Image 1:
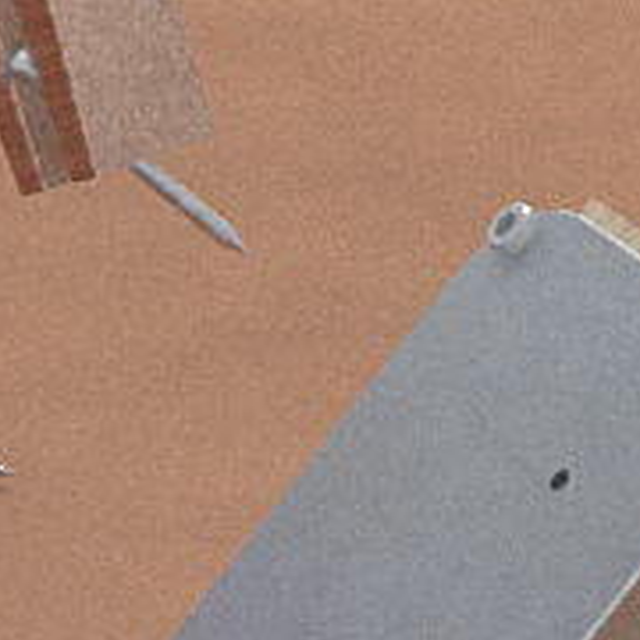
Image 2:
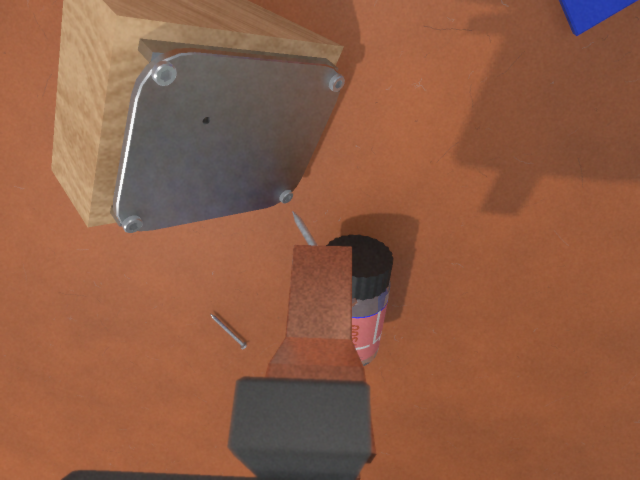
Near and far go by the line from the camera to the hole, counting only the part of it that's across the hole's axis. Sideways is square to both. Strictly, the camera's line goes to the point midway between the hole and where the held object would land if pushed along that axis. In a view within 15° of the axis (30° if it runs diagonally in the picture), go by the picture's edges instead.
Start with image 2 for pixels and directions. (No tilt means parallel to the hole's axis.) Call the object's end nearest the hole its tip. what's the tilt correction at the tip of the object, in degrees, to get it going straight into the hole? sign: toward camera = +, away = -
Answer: -6°
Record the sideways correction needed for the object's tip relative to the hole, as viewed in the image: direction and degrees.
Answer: Left, 11°
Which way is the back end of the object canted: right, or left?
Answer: It's canted left.
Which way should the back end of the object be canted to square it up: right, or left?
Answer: It should be canted right.
